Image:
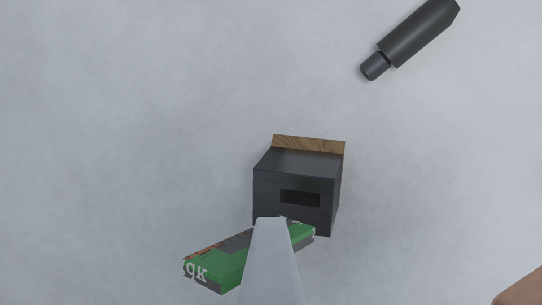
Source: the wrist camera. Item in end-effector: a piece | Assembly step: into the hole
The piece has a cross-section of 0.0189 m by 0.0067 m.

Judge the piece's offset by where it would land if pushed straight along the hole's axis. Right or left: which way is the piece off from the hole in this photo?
It's off to the right.

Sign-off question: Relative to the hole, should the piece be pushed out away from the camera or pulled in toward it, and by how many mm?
In toward the camera, 2.3 mm

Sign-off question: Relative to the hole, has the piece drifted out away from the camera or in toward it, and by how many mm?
Out away from the camera, 2.3 mm

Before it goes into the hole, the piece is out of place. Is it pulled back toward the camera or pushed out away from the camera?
Pushed out

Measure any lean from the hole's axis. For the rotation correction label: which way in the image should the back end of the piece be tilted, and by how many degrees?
Right, 24.3°

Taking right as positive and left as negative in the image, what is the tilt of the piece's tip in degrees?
24.3°

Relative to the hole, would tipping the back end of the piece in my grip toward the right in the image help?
Yes
